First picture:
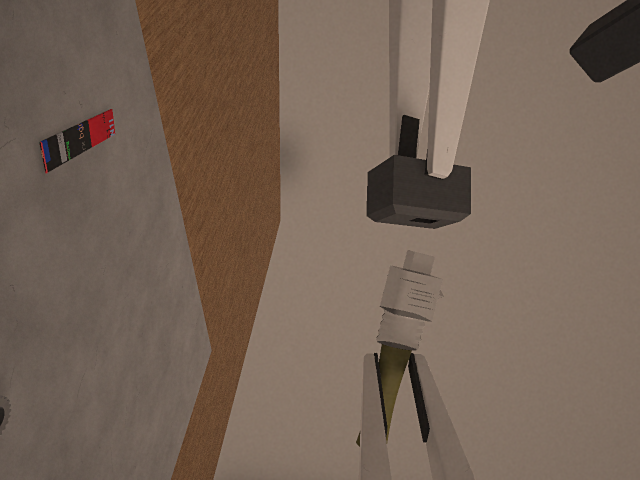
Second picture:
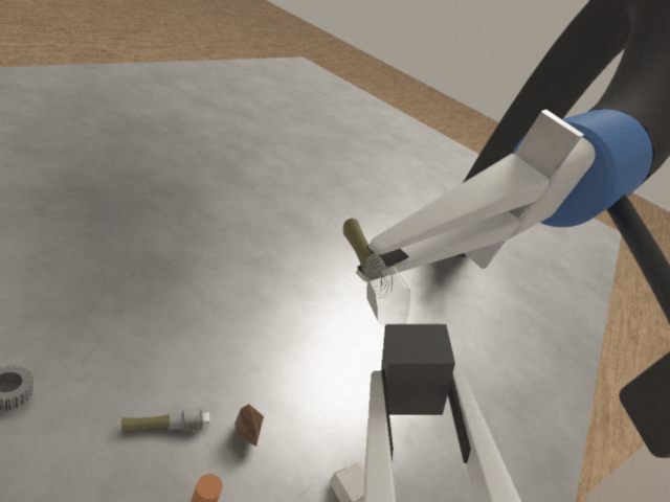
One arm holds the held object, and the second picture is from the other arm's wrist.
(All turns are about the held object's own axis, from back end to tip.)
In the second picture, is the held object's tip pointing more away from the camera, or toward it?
toward

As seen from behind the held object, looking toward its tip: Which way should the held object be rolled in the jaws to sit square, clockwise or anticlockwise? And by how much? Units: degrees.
17° anticlockwise
